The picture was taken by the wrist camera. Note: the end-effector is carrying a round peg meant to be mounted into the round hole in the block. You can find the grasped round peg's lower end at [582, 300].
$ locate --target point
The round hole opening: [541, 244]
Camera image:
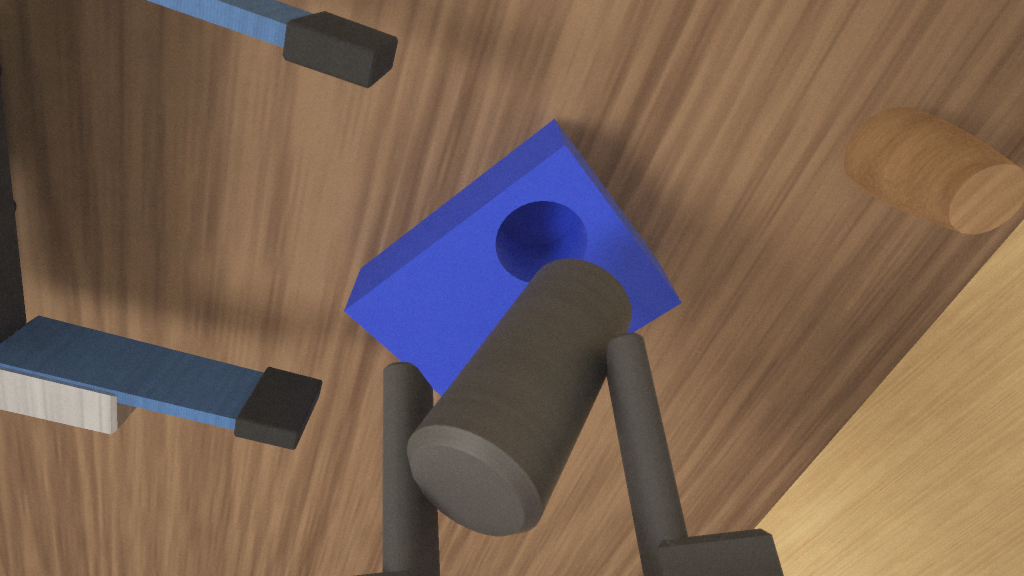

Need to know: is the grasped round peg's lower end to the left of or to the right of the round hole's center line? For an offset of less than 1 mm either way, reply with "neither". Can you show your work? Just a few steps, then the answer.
Tip at [582, 300], round hole at [541, 244]
Gap along the axis ≈ 28.7 mm
Pushed straight in, it lands at [566, 242]
Its miss has a component of 24.6 px to the right
Scale that way ≈ 3.77 px/mm
Offset = 24.6 / 3.77 = 6.5 mm
Answer: right
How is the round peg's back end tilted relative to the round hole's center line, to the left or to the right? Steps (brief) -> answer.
Tip at [582, 300]
50 mm back along its center line: [477, 473]
If it were straight, that would be at [631, 482]
The difference has a component of 151.2 px to the left
At about 6.57 px/mm, that's 151.2 / 6.57 = 23.0 mm
Its back end leans asin(23.0 / 50) = 27° that way, so its tip points to the right
Answer: left
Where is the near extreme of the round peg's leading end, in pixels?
[574, 262]
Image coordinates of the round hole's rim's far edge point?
[550, 282]
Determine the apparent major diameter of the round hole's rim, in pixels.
92
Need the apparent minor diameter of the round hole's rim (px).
82
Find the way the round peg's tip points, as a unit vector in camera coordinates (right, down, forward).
[0.42, -0.52, 0.74]
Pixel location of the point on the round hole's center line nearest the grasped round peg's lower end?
[552, 302]
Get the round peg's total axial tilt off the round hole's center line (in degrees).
28
